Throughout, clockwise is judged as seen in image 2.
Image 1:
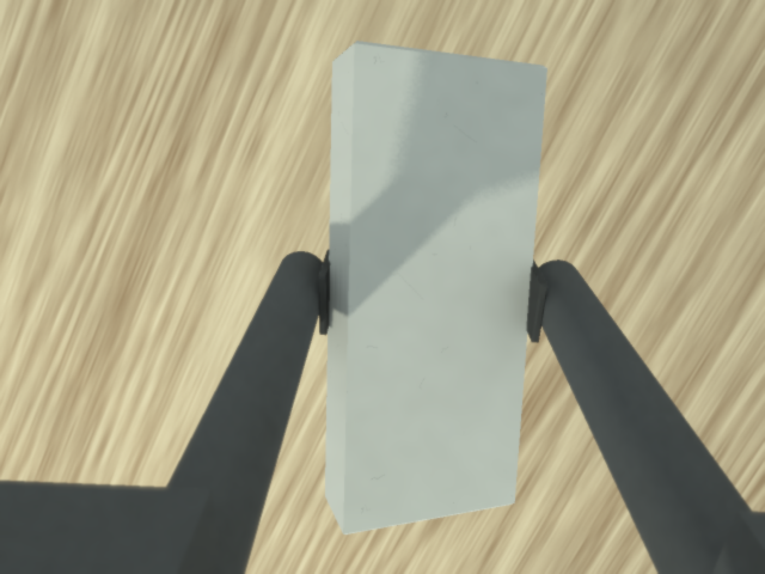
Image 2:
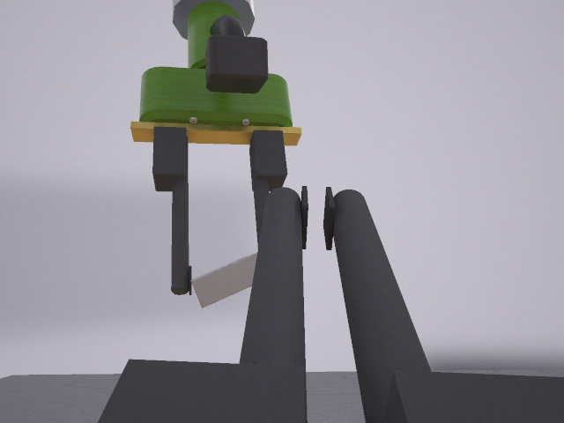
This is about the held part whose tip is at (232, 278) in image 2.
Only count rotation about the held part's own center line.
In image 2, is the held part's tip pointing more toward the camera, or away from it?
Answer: toward

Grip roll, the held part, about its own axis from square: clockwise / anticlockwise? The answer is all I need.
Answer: anticlockwise
